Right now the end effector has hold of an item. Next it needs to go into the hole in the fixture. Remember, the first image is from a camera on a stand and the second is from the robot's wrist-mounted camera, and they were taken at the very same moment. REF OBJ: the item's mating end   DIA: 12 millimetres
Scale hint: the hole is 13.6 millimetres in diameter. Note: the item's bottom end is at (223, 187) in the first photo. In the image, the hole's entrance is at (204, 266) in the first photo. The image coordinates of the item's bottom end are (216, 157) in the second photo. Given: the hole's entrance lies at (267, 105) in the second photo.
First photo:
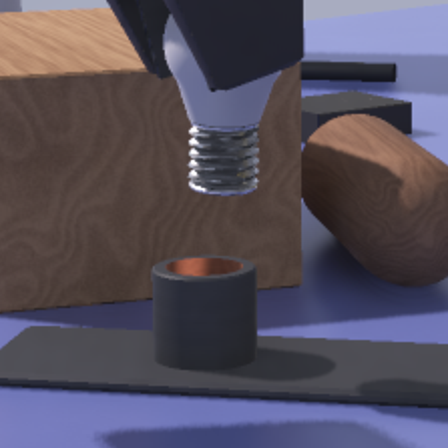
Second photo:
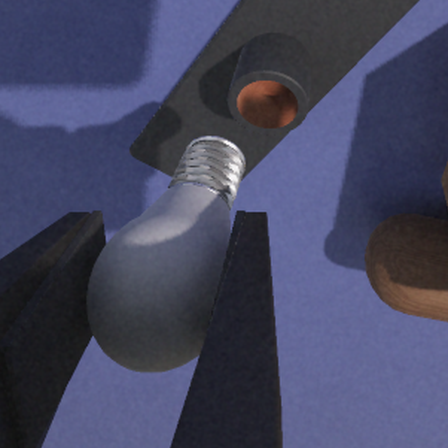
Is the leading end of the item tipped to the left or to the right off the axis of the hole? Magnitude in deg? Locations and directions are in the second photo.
4.4 degrees right
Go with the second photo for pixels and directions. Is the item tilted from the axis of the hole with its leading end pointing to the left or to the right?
Right
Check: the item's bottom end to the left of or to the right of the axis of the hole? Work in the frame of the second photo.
Left
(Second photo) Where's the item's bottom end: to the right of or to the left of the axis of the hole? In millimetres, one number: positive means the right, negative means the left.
-8
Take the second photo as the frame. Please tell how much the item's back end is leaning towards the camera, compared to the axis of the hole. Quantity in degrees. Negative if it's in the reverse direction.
-1.2
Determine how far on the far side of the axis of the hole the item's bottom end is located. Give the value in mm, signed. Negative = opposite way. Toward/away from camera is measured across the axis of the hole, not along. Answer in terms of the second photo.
2
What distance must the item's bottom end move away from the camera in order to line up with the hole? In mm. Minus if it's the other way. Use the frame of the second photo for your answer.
-2
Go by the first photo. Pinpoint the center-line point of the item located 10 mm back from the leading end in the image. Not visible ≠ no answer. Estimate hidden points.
(224, 130)
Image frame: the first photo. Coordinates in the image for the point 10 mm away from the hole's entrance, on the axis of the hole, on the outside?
(203, 210)
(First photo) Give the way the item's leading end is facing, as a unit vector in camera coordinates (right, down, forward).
[-0.03, 0.97, 0.24]
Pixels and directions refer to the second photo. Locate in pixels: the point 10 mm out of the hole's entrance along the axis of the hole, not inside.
(261, 137)
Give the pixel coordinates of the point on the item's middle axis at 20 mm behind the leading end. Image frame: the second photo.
(178, 251)
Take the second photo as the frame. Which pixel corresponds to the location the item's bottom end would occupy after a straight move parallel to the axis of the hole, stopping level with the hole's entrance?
(231, 105)
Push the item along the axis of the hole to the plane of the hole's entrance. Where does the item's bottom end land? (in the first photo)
(224, 276)
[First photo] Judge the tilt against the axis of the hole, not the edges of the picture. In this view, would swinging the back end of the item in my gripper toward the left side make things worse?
No
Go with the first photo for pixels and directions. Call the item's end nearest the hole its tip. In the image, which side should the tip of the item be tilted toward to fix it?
Right
